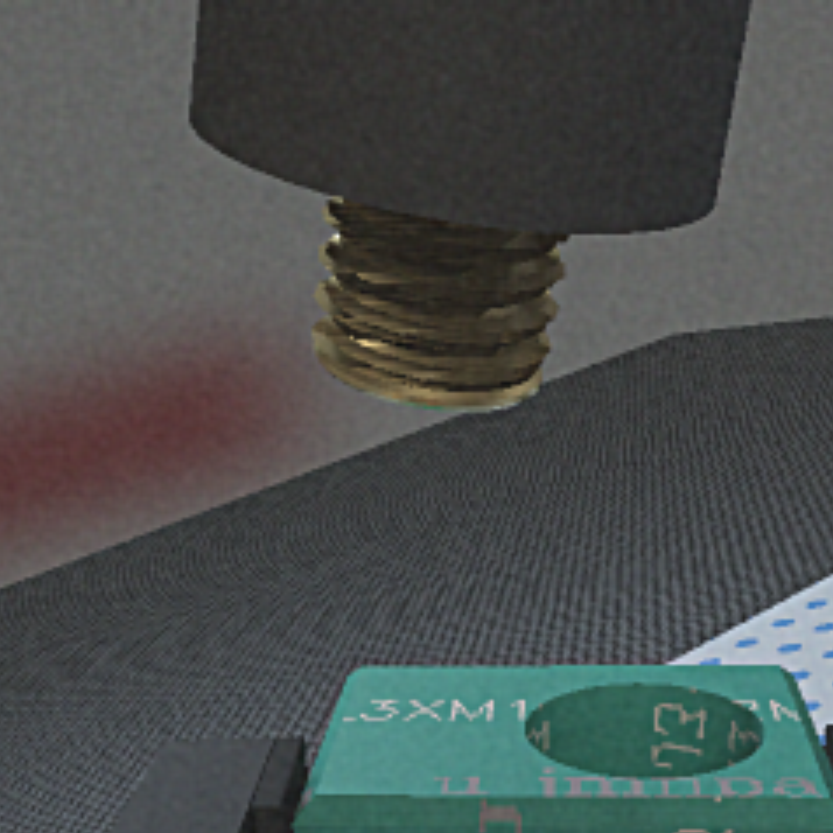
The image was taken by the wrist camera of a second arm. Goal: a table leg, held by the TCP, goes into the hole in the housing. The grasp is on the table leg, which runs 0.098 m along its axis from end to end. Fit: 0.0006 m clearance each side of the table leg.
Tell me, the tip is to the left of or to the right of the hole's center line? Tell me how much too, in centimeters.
left, 1.5 cm
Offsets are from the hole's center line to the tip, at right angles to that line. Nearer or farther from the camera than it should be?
farther
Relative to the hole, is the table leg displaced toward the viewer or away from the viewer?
Away from the viewer
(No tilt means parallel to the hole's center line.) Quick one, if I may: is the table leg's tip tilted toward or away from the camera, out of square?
Away
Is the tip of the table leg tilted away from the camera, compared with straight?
Yes
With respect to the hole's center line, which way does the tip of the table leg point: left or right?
left
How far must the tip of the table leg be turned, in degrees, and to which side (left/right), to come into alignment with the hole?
11 degrees, right
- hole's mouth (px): (643, 727)
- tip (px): (427, 368)
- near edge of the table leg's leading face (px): (416, 407)
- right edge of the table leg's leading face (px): (534, 385)
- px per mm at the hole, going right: 14.0
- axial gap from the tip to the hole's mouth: 2.4 cm
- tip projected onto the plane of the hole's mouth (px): (440, 705)
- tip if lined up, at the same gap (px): (657, 374)
